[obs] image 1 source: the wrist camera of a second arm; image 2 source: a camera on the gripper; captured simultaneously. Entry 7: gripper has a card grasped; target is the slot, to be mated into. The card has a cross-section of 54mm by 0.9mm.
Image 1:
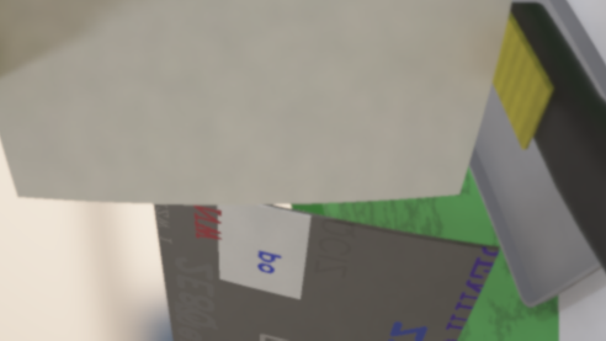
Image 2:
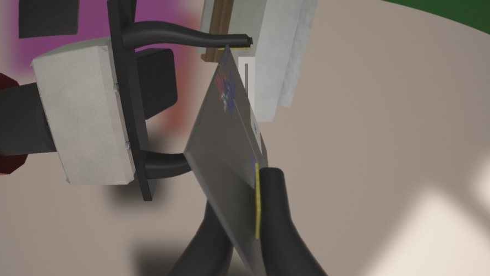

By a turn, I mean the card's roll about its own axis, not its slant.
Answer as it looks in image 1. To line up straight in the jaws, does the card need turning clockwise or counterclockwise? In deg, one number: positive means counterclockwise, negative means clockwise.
+19
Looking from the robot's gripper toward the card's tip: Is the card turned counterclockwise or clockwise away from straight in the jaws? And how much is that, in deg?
Counterclockwise, 19°
